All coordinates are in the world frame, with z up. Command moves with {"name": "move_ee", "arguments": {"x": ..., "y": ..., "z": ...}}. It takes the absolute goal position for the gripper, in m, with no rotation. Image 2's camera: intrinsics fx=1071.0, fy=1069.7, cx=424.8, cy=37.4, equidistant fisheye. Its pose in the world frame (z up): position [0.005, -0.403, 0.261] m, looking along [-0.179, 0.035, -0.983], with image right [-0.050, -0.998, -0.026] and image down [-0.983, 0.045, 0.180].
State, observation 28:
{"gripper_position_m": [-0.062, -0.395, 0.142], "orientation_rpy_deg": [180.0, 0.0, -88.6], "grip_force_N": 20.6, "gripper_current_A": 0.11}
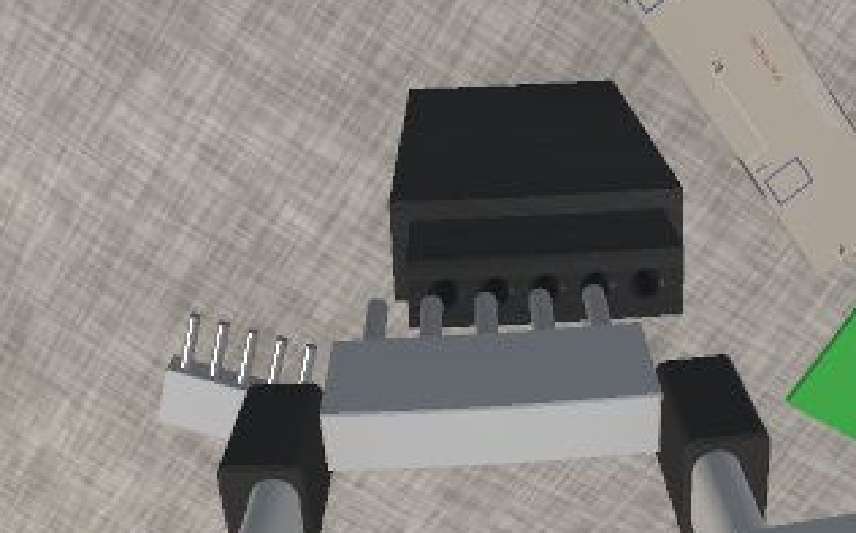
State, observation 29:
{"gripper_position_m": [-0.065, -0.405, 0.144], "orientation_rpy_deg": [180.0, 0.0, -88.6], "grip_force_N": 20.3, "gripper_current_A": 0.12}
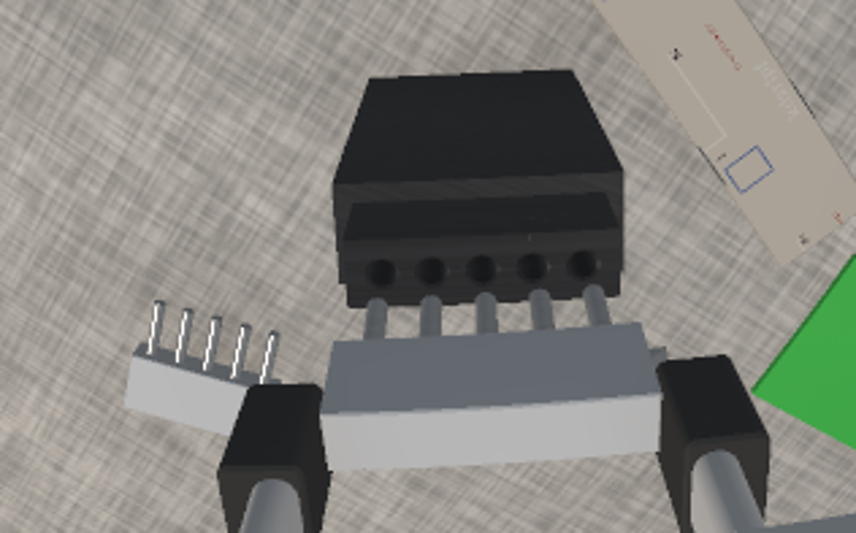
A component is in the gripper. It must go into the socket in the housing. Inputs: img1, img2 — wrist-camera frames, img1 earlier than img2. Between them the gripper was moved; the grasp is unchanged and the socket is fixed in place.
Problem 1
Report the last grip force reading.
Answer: 20.3 N
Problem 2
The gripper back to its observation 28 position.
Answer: {"name": "move_ee", "arguments": {"x": -0.062, "y": -0.395, "z": 0.142}}
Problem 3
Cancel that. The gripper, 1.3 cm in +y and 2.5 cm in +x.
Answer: {"name": "move_ee", "arguments": {"x": -0.040, "y": -0.392, "z": 0.144}}
